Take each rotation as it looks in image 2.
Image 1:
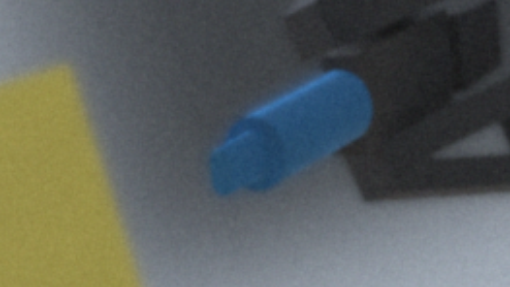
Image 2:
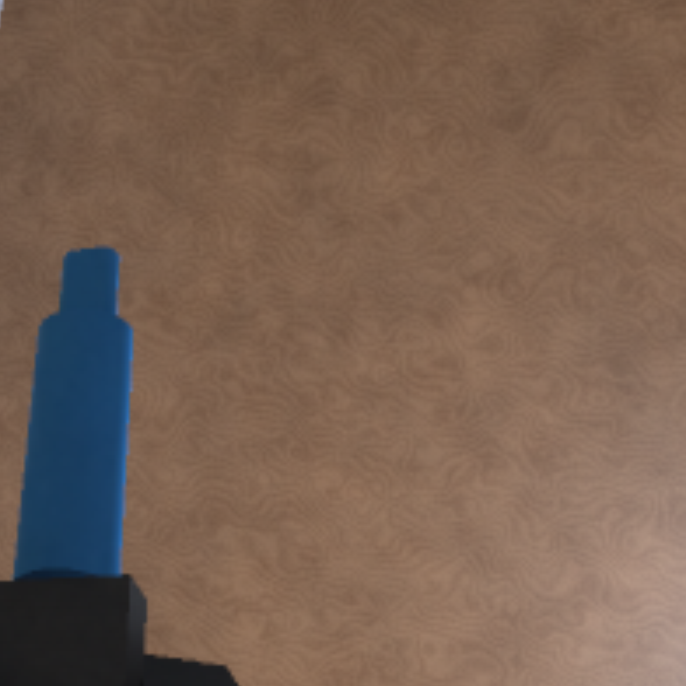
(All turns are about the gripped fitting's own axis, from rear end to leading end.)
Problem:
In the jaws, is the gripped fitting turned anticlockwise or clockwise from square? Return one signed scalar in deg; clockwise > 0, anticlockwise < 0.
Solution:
-21
